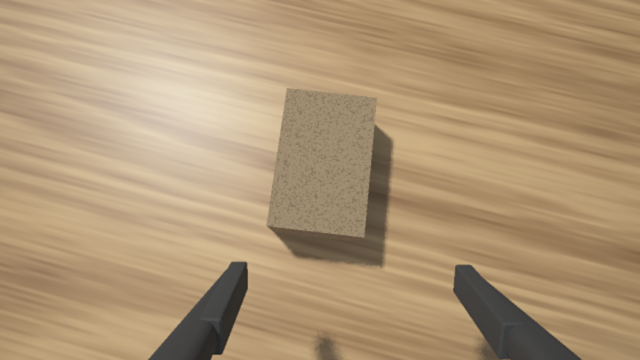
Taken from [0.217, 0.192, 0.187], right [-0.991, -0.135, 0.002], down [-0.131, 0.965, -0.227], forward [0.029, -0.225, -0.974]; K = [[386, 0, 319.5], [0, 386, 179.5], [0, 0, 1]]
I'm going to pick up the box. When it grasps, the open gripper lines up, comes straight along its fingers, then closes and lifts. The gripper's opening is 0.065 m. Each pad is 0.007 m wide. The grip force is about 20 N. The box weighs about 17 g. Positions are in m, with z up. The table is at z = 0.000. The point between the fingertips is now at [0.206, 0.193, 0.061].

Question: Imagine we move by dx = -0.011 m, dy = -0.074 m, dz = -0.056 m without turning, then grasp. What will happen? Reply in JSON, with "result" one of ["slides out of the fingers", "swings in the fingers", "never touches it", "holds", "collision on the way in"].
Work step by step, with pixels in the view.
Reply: Open fingertips: [315, 125] and [445, 126]
Their height above the table: 0.005 m
Way in: a finger hits the box at [303, 137].
Answer: {"result": "collision on the way in"}
